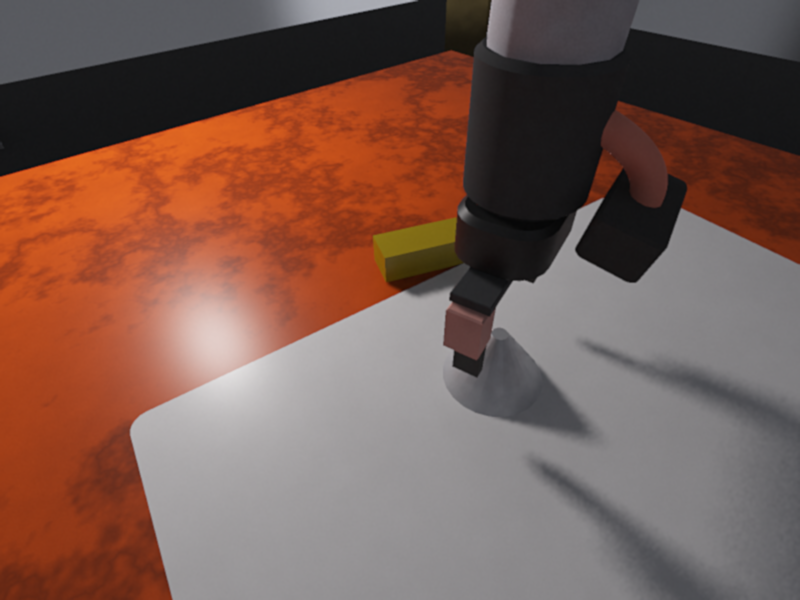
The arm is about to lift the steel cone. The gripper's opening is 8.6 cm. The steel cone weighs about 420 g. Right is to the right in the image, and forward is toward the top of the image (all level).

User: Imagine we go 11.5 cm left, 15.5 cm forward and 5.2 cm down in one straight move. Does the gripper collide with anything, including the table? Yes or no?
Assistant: Yes
